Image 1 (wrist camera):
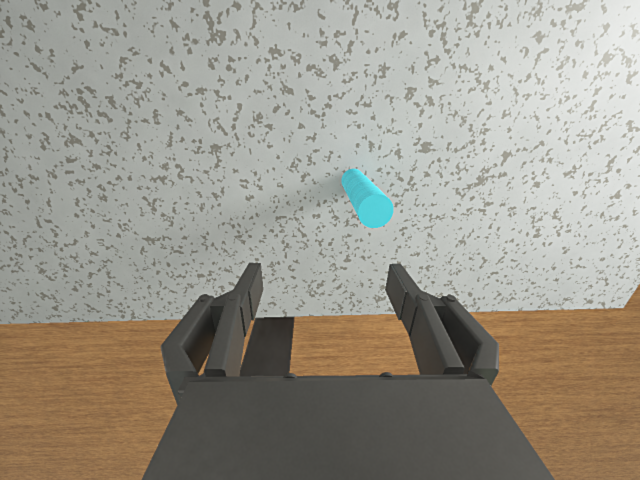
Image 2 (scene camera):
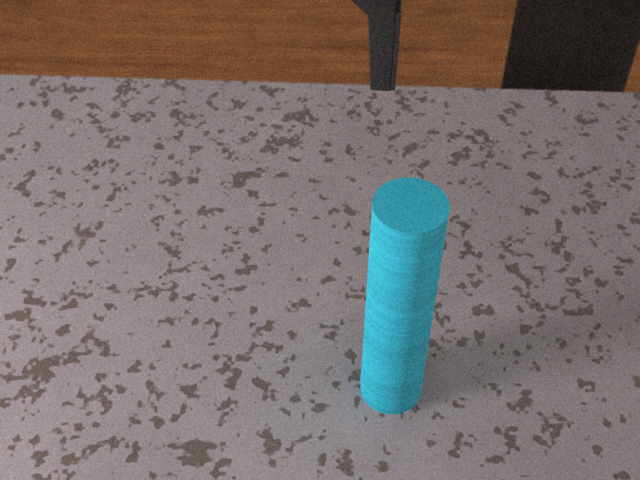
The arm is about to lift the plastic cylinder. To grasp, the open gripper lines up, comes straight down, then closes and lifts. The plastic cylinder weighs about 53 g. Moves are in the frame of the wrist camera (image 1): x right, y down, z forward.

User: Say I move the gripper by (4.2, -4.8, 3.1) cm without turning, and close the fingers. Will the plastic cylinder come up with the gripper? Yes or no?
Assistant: Yes

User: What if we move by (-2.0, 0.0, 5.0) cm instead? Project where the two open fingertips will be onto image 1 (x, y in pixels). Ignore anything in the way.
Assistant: (253, 268) and (350, 268)

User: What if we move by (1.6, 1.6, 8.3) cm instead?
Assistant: (296, 279) and (380, 280)

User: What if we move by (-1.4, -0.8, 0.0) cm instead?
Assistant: (241, 264) and (366, 265)

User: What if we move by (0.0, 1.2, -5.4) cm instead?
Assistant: (235, 318) and (417, 318)

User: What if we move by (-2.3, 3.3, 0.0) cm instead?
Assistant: (229, 323) and (355, 323)

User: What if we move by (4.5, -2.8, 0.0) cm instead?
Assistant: (327, 235) and (450, 237)

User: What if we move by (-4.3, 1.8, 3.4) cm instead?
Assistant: (221, 291) and (325, 291)

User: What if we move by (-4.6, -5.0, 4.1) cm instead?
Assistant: (220, 211) and (321, 213)
